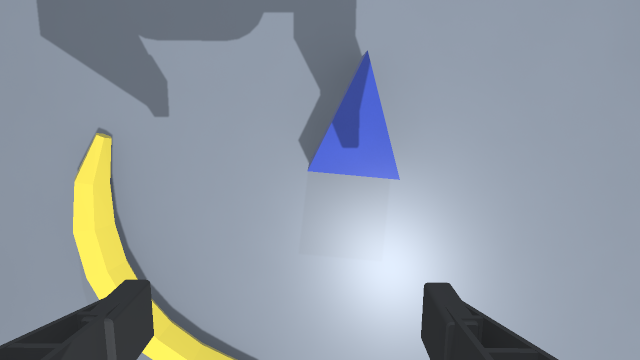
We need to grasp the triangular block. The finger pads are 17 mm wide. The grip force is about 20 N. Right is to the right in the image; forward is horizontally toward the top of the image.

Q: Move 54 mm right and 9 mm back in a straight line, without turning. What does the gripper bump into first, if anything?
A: Nothing
